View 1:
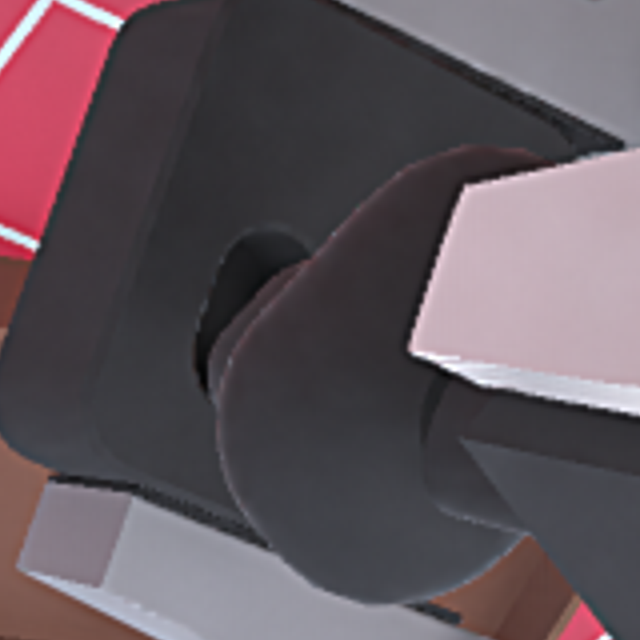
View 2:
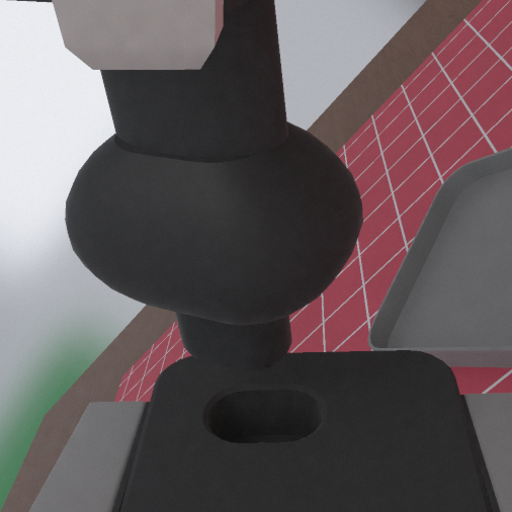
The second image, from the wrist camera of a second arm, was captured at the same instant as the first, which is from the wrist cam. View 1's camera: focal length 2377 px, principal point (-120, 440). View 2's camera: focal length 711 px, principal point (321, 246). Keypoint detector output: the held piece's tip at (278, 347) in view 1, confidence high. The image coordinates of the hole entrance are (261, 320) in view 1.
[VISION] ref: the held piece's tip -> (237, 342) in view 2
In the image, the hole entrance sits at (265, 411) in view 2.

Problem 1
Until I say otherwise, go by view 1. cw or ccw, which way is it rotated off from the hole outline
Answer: cw
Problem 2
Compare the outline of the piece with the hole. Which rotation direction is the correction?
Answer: Counterclockwise
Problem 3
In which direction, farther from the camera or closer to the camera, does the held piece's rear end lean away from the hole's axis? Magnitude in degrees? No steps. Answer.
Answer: 2° farther
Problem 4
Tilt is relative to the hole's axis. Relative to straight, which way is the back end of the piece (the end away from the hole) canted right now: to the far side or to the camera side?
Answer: Far side
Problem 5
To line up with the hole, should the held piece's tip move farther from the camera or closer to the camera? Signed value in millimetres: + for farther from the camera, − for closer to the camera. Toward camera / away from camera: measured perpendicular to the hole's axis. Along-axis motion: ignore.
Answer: 4
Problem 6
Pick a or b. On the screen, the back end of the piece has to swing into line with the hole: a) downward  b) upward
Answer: b
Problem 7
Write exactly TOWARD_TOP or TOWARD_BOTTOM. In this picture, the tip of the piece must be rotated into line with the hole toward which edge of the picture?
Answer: TOWARD_BOTTOM
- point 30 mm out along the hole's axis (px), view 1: (521, 329)
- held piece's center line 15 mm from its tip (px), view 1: (410, 370)
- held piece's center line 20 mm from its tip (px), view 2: (210, 191)
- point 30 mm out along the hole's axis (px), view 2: (248, 183)
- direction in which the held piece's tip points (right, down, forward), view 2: [0.07, 0.83, 0.55]
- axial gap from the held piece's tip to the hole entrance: 8 mm
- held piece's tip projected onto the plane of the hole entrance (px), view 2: (242, 396)
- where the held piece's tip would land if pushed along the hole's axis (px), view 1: (217, 344)
